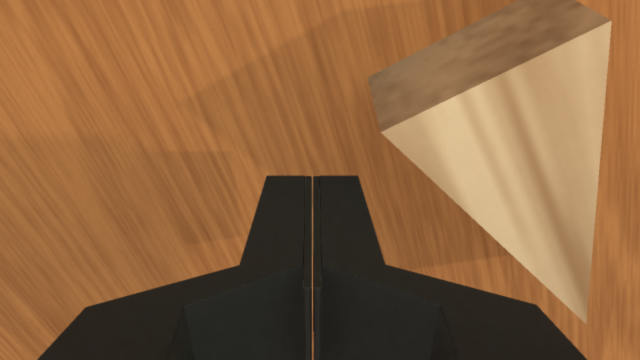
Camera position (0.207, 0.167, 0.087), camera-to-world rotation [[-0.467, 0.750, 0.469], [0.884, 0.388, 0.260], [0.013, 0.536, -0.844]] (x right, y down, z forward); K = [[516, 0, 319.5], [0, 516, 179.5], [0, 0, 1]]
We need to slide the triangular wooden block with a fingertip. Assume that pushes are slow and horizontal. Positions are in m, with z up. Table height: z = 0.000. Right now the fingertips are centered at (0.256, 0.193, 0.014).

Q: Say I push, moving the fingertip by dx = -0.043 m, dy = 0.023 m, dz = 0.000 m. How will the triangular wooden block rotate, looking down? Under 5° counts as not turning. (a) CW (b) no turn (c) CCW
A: a
